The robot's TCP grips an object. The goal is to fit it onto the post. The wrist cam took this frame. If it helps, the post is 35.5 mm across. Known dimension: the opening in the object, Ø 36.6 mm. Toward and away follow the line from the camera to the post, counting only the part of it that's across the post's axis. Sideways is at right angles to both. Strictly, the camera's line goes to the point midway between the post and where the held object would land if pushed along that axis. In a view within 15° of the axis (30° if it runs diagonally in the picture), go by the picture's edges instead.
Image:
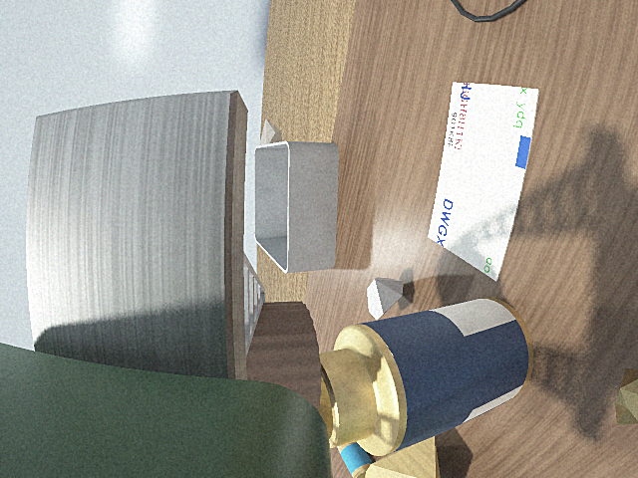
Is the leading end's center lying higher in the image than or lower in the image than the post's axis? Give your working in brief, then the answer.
Leading end at (303, 361), post at (316, 402)
Gap along the axis ≈ 3.8 mm
Pushed straight on, it lands at (313, 359)
Its miss has a component of 42.9 px up in the image
Scale that way ≈ 2.77 px/mm
Offset = 42.9 / 2.77 = 15.5 mm
Answer: Higher
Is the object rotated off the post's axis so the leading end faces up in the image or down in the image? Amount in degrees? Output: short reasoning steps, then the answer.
Leading end at (303, 361)
10 mm back along its center line: (274, 363)
If it were straight, that would be at (274, 365)
The difference has a component of 2.6 px up in the image
At about 2.92 px/mm, that's 2.6 / 2.92 = 0.9 mm
Its rear end leans asin(0.9 / 10) = 5° that way, so its leading end points down in the image
Answer: 5° down
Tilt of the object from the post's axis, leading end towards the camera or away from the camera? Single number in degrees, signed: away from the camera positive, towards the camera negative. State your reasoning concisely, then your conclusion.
If it were straight, the object would be seen about 74° from end-on
It's seen about 76° from end-on
Its rear end leans 76 - 74 = 2° away from the camera, so its leading end points towards the camera
Answer: -2
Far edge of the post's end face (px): (304, 402)
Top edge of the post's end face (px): (307, 357)
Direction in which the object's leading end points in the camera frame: [0.96, 0.01, 0.29]
